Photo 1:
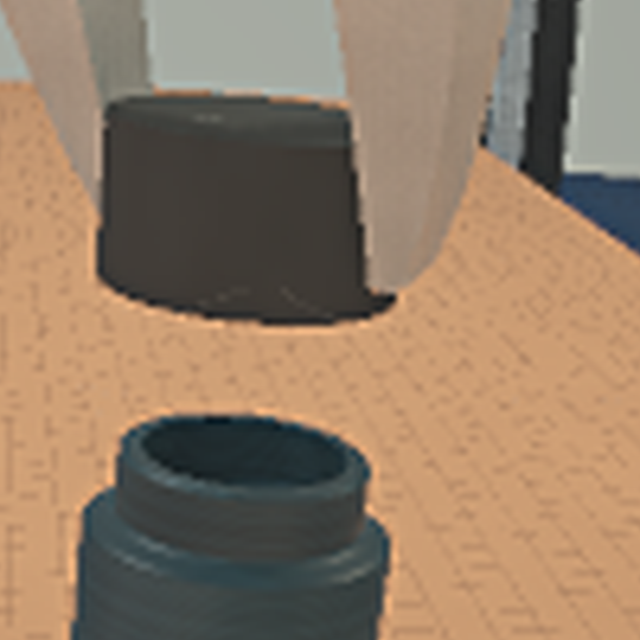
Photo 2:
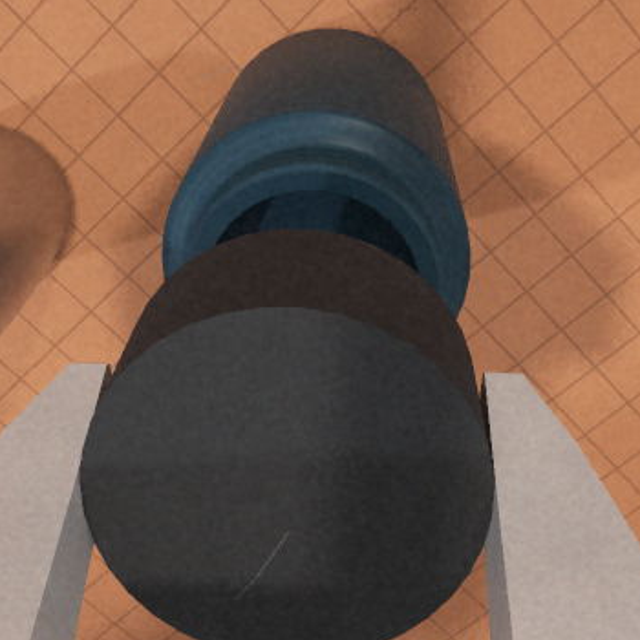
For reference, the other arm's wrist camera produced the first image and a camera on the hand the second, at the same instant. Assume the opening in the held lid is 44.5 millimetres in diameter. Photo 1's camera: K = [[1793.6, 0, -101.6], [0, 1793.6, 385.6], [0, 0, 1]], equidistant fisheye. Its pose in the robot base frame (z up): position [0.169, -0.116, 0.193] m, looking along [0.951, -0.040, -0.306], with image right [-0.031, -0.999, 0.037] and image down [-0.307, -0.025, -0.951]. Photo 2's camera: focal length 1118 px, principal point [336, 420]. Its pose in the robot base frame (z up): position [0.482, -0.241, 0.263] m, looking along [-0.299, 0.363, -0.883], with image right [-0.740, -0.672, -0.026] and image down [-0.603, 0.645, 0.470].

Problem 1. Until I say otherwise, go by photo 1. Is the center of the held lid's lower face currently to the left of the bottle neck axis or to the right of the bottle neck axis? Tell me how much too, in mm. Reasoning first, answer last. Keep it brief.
Leading end at [246, 284], bottle neck at [245, 451]
Gap along the axis ≈ 29.0 mm
Pushed straight on, it lands at [229, 455]
Its miss has a component of 14.8 px left
Scale that way ≈ 6.01 px/mm
Offset = 14.8 / 6.01 = 2.5 mm
Answer: left, 2.5 mm
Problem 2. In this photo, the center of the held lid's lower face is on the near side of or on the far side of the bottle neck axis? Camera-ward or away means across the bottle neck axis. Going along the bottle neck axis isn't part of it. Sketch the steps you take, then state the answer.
Photo 1: leading end at [246, 284], bottle neck at [245, 451]
Photo 2: leading end at [299, 396], bottle neck at [312, 295]
Let g be the gap along the axis, d the offset away from photo 1's camera, and s the offset to the right in photo 1
s ≈ -2.5 mm
In photo 1 it looks 26.6 mm out along the axis: 0.94 g + 0.33 d = 26.6
In photo 2 it looks 14.1 mm out along the axis: 0.37 g - 0.7 d - 0.61 s = 14.1
Solving: g = 29.2 mm, d = -2.5 mm
Answer: near side
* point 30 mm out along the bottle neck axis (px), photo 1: [262, 276]
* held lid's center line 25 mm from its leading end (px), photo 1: [259, 130]
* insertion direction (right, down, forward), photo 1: [-0.04, 0.95, 0.31]
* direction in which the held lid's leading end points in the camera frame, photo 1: [-0.04, 0.95, 0.31]
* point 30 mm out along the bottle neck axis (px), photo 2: [302, 376]
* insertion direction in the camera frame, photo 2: [0.03, -0.47, 0.88]
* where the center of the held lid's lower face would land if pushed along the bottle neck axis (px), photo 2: [308, 316]
